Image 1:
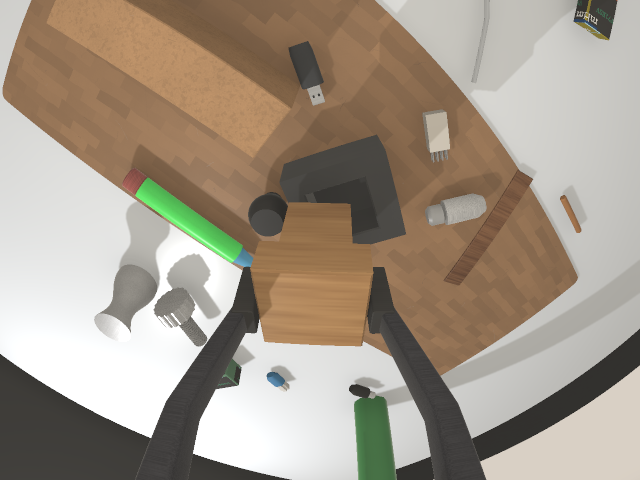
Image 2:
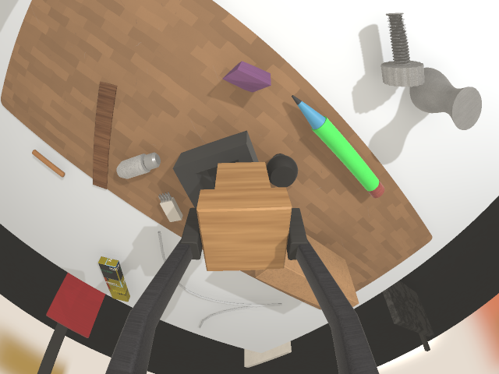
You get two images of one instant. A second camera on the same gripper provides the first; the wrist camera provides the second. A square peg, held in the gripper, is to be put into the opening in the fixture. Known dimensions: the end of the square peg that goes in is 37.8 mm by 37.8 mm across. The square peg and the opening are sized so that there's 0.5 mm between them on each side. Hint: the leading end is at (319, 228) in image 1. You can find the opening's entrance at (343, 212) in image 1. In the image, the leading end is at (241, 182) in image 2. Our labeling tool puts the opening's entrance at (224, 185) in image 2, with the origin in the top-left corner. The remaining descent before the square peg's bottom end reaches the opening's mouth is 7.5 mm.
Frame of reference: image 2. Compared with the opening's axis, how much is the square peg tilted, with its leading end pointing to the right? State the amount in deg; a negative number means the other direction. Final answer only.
-3
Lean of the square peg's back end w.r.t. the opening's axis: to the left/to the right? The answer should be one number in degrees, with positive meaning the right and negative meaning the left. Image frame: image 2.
3
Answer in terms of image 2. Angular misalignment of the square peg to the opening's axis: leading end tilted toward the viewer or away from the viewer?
Away
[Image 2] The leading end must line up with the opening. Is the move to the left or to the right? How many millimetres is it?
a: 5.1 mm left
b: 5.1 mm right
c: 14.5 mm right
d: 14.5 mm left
d
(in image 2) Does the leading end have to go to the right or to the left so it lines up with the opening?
Left
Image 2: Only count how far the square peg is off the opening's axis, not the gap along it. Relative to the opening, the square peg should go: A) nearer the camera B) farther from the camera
B
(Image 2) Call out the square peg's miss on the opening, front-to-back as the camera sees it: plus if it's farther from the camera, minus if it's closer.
-9.8 mm
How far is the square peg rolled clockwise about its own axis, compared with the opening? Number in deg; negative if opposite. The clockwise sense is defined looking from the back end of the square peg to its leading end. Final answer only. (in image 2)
19
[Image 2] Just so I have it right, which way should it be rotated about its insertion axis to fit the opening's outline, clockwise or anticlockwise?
Anticlockwise
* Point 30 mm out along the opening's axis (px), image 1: (346, 238)
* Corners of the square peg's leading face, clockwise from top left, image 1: (289, 202), (350, 203), (347, 252), (292, 250)
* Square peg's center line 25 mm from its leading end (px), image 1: (317, 252)
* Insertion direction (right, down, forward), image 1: [-0.01, -0.57, 0.82]
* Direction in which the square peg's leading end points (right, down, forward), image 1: [0.05, -0.59, 0.81]
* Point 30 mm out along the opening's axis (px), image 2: (221, 206)
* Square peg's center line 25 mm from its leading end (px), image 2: (242, 199)
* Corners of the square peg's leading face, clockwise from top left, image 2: (217, 163), (265, 161), (263, 200), (220, 201)
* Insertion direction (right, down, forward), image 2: [0.01, -0.55, 0.84]
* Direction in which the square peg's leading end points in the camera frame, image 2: [-0.05, -0.53, 0.85]
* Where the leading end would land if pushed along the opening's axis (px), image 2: (242, 178)
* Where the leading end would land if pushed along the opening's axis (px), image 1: (319, 222)
